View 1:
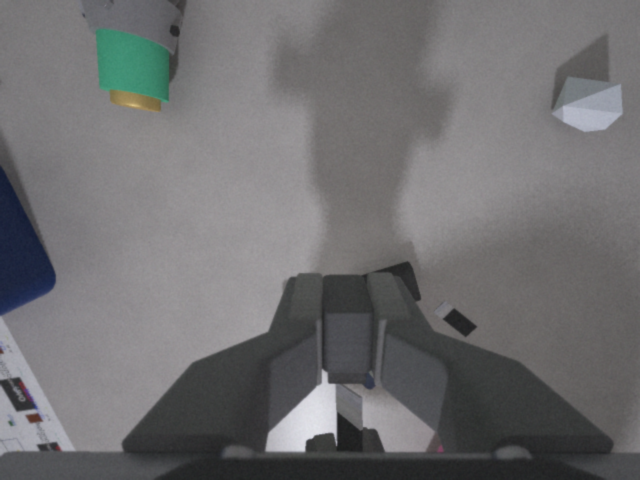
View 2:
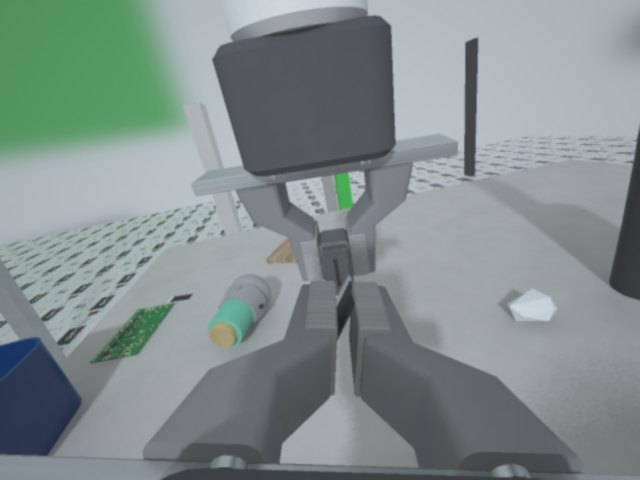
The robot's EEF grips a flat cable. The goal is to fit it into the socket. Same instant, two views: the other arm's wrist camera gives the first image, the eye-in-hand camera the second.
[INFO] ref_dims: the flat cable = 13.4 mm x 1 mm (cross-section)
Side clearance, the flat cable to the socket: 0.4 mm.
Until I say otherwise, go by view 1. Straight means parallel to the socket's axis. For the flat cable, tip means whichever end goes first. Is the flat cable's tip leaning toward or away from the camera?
It's leaning away from the camera.
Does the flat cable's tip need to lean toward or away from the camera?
It needs to lean toward the camera.
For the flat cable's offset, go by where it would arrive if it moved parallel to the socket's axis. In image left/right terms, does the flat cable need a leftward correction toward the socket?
Yes
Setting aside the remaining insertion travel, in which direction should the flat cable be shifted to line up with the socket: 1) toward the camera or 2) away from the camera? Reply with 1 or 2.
1
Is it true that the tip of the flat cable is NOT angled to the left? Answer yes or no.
no
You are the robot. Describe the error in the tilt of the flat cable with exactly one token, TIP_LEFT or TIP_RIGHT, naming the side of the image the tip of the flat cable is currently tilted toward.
TIP_LEFT
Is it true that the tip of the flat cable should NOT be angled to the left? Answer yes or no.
yes
